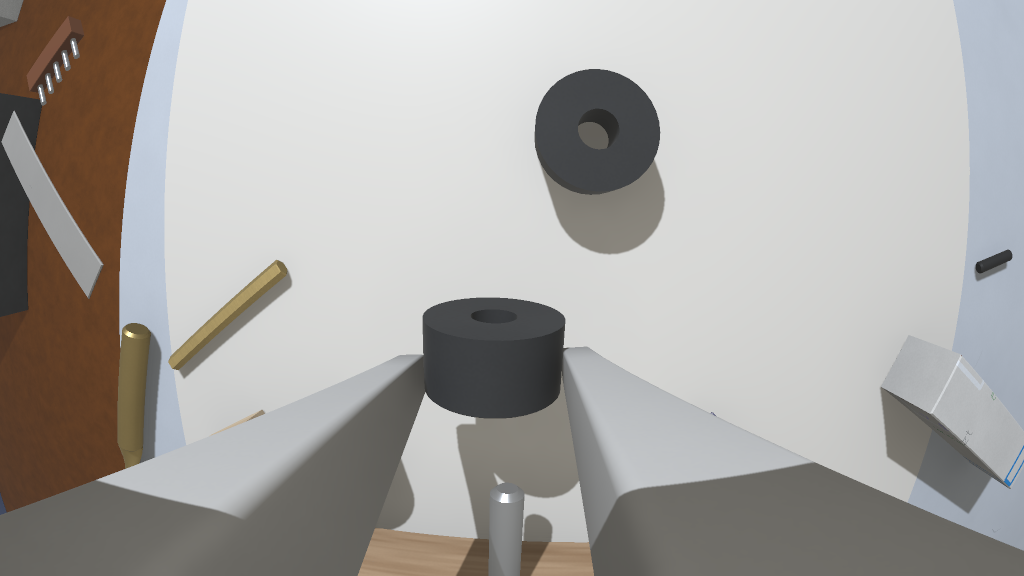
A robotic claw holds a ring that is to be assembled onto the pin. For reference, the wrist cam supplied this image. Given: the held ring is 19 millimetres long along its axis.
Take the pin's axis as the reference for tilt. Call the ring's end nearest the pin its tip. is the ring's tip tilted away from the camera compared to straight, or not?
yes
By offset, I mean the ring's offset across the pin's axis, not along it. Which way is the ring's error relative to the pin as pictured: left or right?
Left
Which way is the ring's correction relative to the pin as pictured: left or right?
Right
